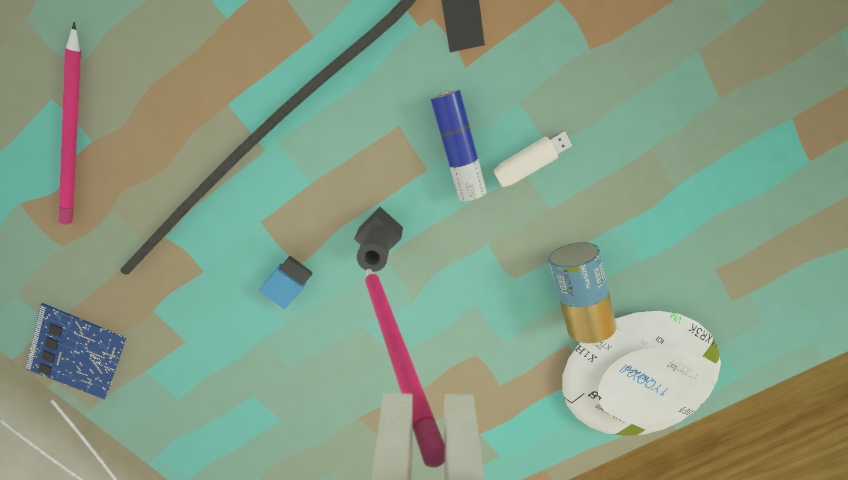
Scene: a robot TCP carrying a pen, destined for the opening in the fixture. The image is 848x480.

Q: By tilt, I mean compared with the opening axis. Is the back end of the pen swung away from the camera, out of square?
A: No
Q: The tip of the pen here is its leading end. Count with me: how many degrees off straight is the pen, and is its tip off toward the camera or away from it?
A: 5 degrees, away from the camera.
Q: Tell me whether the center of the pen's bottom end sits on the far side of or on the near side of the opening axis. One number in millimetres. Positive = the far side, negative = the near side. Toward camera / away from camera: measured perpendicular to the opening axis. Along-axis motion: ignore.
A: -0.4
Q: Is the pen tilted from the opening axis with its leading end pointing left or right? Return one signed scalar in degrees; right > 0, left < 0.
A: -15
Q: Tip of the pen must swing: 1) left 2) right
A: 2
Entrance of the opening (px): (371, 258)
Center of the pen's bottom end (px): (367, 267)
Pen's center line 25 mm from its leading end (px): (375, 288)
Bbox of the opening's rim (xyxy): [363, 251, 379, 265]
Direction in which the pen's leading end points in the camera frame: [-0.27, -0.36, 0.89]
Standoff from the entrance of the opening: 13.5 mm
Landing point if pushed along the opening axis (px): (370, 257)
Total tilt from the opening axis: 16 degrees
